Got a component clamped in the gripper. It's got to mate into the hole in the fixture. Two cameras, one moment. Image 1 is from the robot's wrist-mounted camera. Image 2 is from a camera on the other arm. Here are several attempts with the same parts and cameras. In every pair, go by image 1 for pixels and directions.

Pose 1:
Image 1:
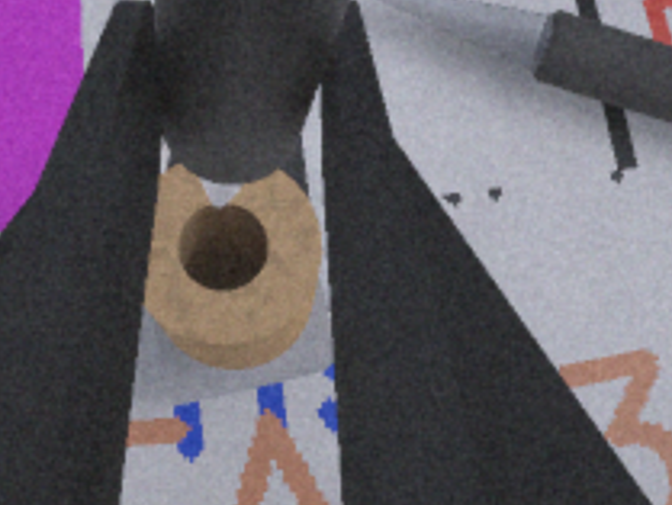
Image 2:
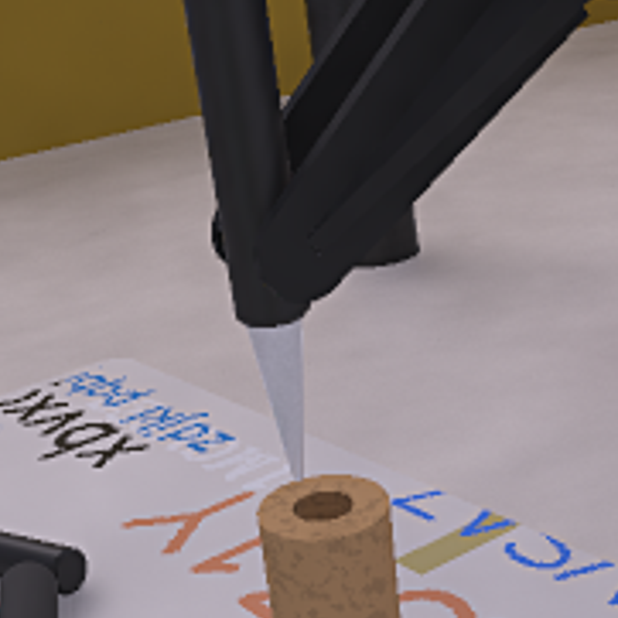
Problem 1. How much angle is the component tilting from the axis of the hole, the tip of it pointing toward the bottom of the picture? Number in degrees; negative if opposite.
-1

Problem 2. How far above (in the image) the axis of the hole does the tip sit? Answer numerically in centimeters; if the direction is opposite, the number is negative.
0.35
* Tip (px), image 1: (219, 198)
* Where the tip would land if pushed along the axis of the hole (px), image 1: (222, 213)

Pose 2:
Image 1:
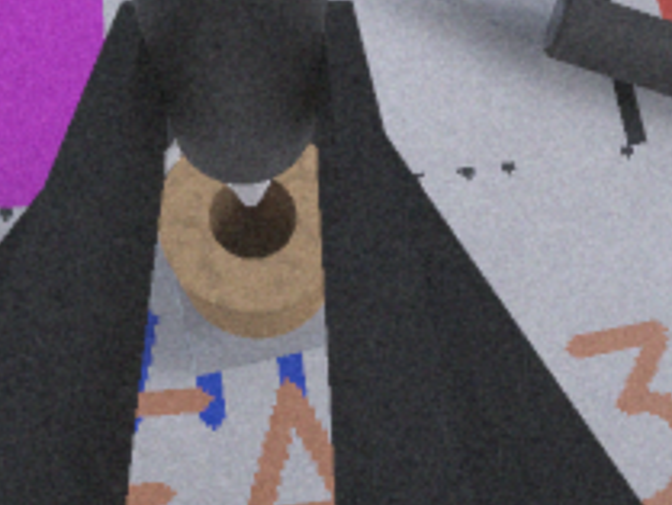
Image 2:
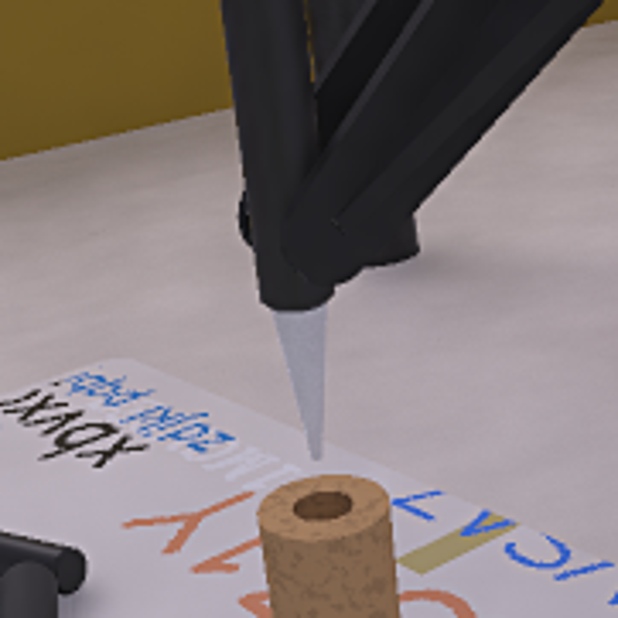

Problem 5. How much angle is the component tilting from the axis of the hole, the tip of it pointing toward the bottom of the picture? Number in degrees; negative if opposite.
0

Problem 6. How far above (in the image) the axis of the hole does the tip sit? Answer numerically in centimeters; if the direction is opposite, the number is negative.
0.00
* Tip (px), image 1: (250, 198)
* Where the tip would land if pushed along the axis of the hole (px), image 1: (252, 216)

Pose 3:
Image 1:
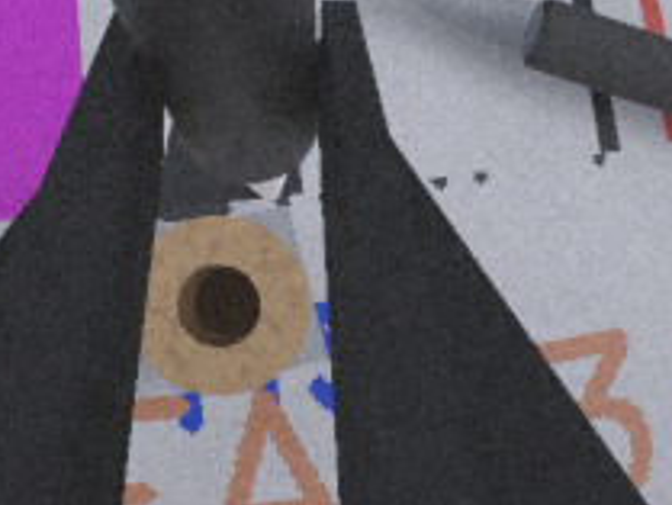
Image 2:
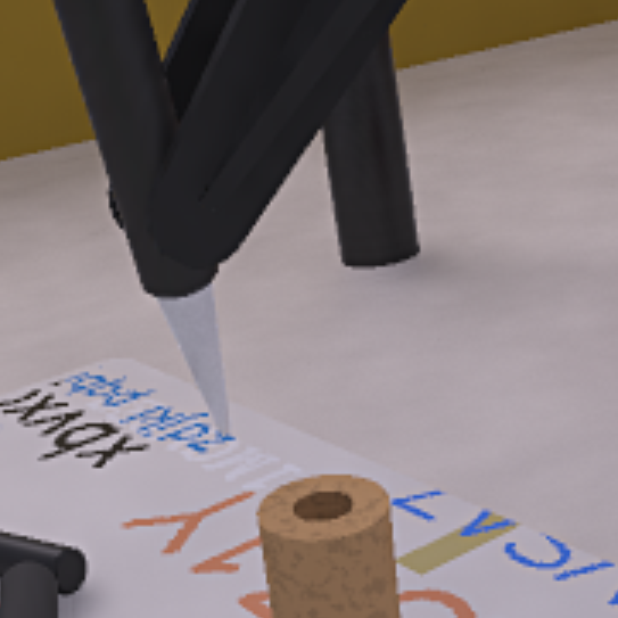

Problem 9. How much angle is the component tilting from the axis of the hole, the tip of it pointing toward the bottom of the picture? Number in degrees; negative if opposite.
8

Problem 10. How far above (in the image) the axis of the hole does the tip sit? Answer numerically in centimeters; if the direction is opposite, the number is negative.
1.16
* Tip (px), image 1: (270, 192)
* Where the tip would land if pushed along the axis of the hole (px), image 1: (271, 203)

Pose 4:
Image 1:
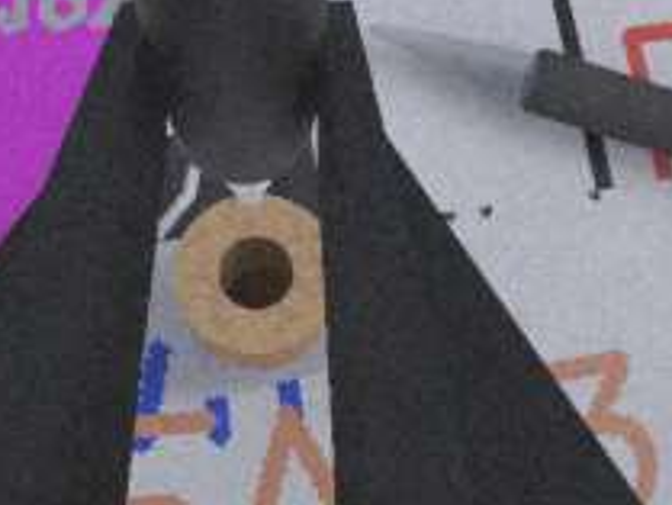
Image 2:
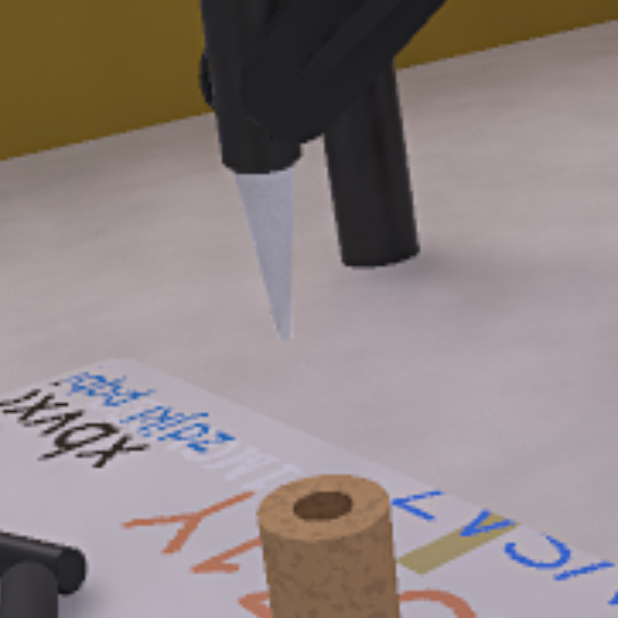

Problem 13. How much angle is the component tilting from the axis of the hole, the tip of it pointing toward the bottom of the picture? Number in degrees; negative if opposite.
0

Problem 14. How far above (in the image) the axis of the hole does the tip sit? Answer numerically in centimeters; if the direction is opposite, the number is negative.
0.27
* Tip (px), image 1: (250, 198)
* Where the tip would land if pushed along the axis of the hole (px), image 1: (256, 251)
